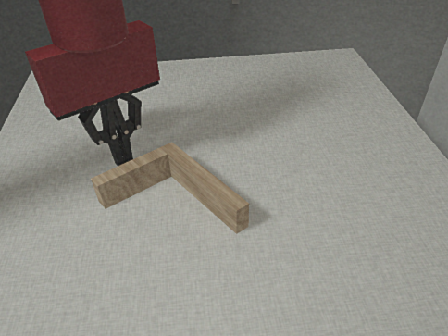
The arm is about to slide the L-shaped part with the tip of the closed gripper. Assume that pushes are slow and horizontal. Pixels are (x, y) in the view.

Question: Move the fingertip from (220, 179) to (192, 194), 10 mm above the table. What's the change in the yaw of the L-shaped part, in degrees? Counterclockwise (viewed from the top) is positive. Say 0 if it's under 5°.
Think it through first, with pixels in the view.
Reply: In the view, it goes mostly left.
The center of mass is at (175, 182).
The push's line passes below the center of mass.
Pushing left, below the center of mass, turns it clockwise.
Answer: -15
